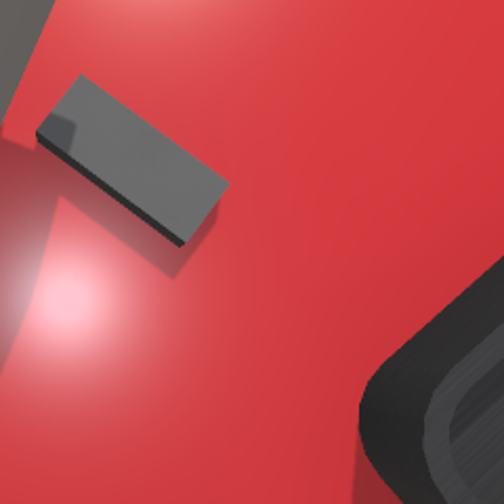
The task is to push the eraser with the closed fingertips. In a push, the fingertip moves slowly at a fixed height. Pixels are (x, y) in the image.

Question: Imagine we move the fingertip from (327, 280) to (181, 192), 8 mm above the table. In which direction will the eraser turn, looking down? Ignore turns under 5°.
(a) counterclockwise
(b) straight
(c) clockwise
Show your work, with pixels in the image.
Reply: In the image, it goes mostly left.
The center of mass is at (130, 161).
The push's line passes through the center of mass.
Pushing left, through the center of mass, slides it with almost no turn.
Answer: b
